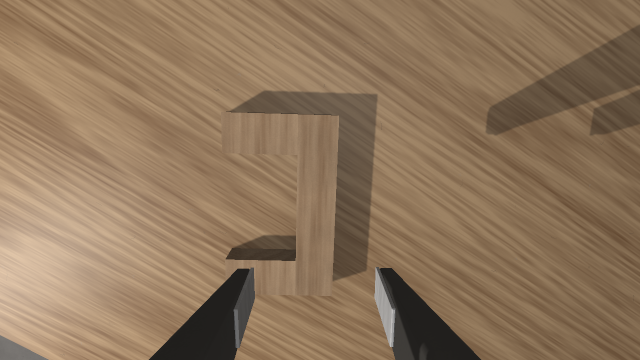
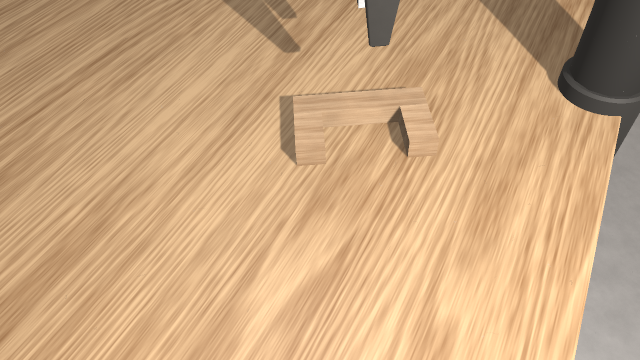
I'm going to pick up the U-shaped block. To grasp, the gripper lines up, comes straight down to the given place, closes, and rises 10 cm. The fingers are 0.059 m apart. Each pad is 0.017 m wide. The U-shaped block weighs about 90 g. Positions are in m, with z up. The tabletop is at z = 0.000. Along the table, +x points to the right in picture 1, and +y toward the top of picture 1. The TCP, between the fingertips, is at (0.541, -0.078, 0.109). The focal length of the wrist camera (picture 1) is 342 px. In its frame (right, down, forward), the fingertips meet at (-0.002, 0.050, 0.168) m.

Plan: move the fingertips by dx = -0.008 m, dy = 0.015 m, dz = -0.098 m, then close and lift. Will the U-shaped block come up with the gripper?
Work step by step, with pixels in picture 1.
Open fingertips: (266, 200) and (343, 200)
Their height above the table: 0.011 m
Way in: clear.
The fingers overlap it by 0.011 m from their tips.
Width at the pads: 0.028 m
Once gripped, the pads press on it head-on.
Weight: about 90 g
Center of mass: (292, 205), 0.019 m horizontally from the middle of where it's gripped
The pads can hold that.
Answer: Yes.

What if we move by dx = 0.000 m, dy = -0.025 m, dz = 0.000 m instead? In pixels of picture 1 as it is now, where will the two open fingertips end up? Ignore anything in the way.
(256, 328) and (373, 328)

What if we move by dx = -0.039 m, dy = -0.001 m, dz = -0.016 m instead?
(187, 269) and (298, 269)

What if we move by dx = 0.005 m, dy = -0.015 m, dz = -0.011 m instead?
(268, 298) and (379, 298)

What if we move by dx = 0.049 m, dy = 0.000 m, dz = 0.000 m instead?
(354, 282) and (474, 281)

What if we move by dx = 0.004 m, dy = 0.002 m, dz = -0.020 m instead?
(268, 261) and (376, 260)

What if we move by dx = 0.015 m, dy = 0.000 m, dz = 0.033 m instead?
(279, 324) and (428, 323)

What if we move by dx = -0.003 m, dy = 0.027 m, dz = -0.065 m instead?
(265, 196) and (355, 196)

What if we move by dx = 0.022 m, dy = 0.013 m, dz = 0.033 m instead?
(295, 294) and (446, 293)
